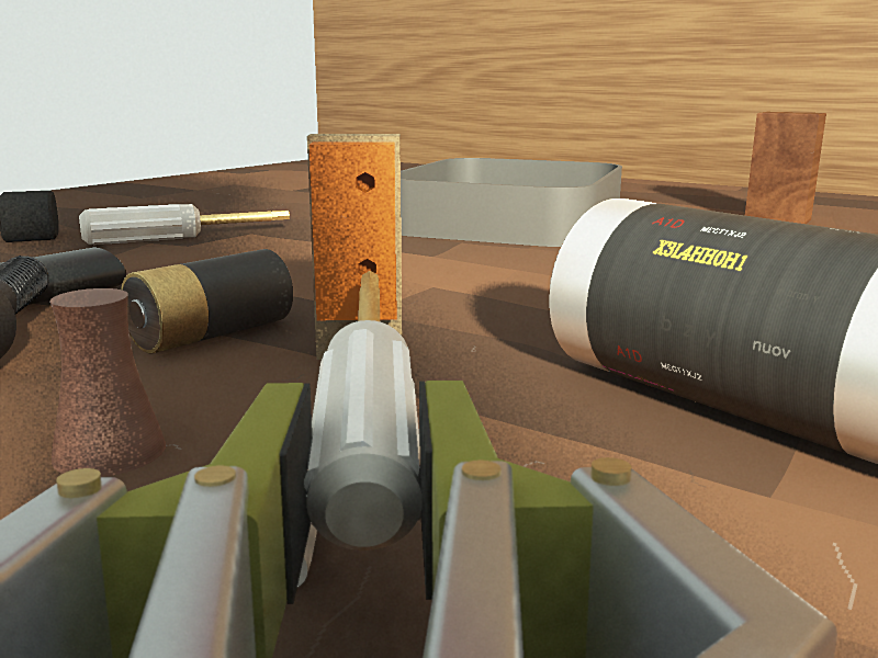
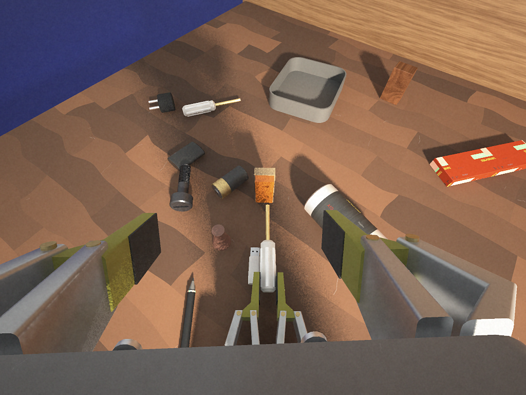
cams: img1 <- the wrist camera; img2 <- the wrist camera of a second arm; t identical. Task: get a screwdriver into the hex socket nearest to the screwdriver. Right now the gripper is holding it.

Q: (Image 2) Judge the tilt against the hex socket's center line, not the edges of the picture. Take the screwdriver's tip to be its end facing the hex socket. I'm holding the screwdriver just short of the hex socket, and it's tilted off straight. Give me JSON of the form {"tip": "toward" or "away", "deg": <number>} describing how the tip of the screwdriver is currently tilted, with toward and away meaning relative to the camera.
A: {"tip": "toward", "deg": 5}
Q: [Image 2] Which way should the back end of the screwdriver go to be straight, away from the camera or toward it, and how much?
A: Toward the camera, 5 degrees.
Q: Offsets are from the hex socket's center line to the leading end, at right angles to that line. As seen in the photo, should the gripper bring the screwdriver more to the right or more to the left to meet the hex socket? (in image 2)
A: It should bring it more to the left.
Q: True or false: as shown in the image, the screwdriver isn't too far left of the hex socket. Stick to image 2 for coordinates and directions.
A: True
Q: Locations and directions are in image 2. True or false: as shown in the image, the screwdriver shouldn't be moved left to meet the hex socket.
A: False
